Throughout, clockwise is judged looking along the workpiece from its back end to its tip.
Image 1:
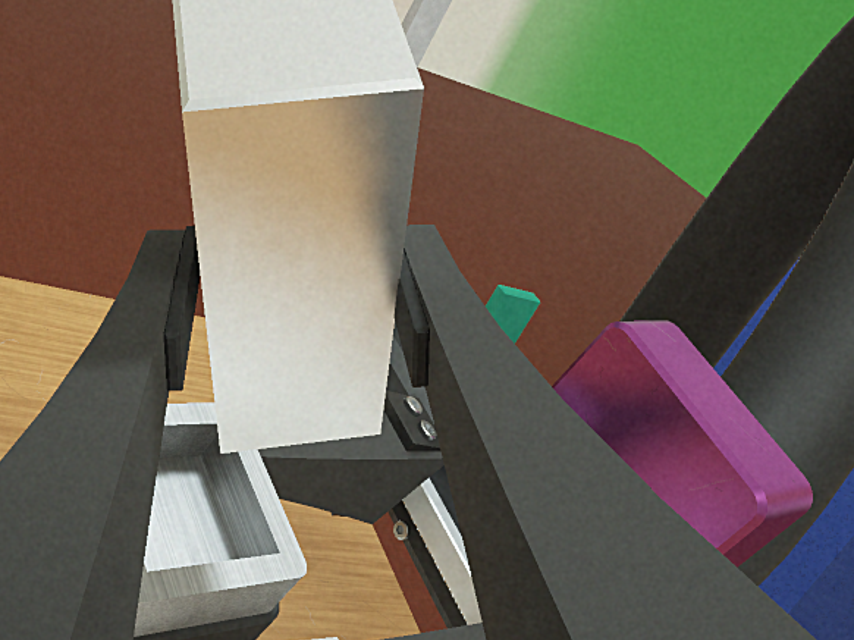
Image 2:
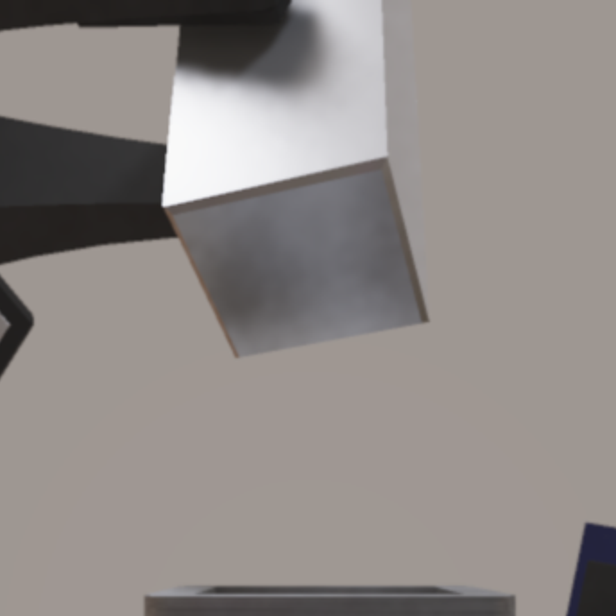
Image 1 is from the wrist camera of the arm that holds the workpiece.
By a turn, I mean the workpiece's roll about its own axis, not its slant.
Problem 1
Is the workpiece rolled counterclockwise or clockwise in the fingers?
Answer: Counterclockwise

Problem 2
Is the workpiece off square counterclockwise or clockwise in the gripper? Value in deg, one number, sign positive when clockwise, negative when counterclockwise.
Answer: -6
